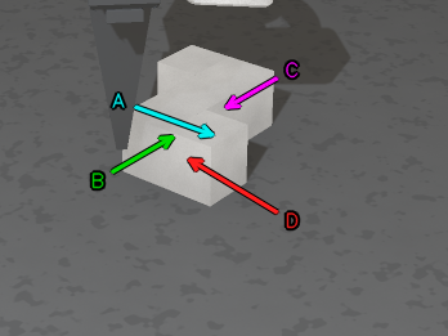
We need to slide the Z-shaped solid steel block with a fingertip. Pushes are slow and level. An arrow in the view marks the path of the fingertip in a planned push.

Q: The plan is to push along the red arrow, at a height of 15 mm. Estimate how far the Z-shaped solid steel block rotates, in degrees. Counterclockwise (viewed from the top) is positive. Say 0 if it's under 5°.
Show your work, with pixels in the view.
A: The push goes from (276, 212) to (190, 159).
In the view, it goes mostly left.
The center of mass is at (200, 119).
The push's line passes below the center of mass.
Pushing left, below the center of mass, turns it clockwise.
Answer: -18
